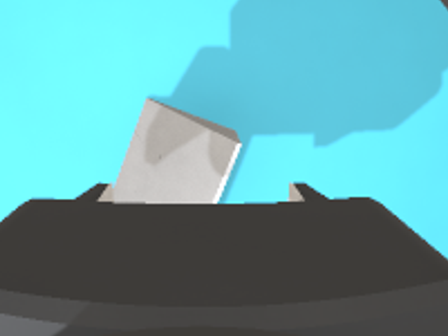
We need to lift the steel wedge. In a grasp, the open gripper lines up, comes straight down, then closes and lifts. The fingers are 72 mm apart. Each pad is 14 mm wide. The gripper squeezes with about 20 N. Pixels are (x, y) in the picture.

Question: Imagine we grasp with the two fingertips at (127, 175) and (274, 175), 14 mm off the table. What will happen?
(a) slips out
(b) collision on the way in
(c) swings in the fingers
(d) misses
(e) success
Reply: a
